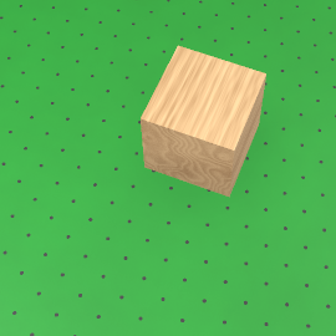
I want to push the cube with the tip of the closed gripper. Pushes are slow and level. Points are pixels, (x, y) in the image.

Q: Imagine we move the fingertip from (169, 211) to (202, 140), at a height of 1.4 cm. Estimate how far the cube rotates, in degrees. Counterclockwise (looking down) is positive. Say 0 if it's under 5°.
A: 0
